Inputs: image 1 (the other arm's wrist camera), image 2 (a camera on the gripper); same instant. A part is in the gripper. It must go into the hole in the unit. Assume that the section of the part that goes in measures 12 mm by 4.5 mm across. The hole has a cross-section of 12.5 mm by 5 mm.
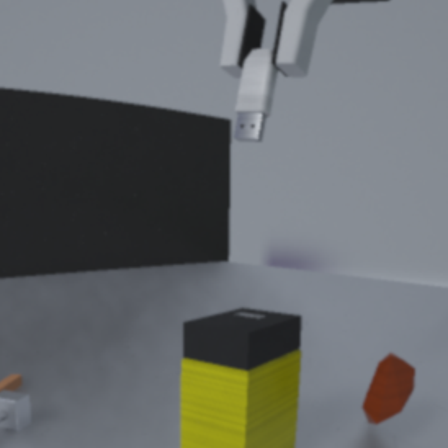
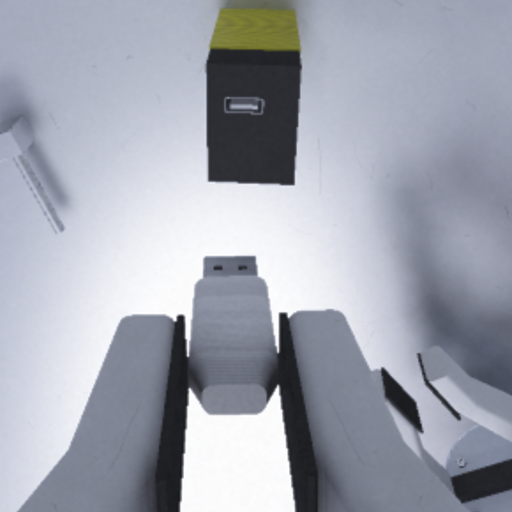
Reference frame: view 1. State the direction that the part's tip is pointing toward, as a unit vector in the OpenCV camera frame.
[-0.19, 0.98, 0.04]

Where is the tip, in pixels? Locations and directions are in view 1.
(247, 140)

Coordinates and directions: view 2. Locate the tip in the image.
(230, 264)

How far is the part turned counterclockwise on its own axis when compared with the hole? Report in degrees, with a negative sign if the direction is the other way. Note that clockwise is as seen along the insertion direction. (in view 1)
2

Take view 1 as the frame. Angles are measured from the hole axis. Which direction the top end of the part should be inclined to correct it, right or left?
It should be inclined to the left.

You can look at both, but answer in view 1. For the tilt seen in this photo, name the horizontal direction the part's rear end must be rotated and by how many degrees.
Left, 9°

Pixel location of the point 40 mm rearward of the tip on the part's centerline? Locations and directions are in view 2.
(233, 388)

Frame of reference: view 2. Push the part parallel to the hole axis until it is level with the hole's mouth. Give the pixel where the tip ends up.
(243, 116)

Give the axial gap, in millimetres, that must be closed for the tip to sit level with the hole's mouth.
77.0 mm

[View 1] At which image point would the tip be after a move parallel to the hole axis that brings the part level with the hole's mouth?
(244, 316)

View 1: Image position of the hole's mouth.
(249, 315)

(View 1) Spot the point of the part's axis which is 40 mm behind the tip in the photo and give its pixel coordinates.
(262, 57)

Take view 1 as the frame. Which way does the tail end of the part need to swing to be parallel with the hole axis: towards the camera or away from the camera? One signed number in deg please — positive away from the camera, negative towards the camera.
-7

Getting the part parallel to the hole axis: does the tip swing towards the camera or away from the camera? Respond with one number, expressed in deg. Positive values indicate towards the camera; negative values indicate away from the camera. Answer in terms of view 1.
-7

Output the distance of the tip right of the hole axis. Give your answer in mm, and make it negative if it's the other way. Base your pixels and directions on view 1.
-2.3

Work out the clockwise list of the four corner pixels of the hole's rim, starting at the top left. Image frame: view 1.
(234, 314), (240, 312), (264, 316), (258, 317)

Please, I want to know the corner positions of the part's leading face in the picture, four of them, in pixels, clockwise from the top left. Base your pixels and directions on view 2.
(203, 255), (256, 254), (256, 272), (204, 273)

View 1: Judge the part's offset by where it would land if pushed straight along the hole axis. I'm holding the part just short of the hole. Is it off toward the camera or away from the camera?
It's off toward the camera.

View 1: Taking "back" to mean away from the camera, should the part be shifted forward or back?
back

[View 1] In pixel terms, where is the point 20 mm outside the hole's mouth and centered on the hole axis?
(250, 270)

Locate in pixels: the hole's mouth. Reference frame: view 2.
(244, 105)

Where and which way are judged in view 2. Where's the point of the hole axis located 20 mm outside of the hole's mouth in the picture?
(241, 132)

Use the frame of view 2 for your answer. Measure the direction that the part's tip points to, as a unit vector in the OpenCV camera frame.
[0.00, -0.23, 0.97]

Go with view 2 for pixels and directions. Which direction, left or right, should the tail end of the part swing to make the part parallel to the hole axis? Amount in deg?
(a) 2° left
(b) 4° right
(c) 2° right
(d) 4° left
d
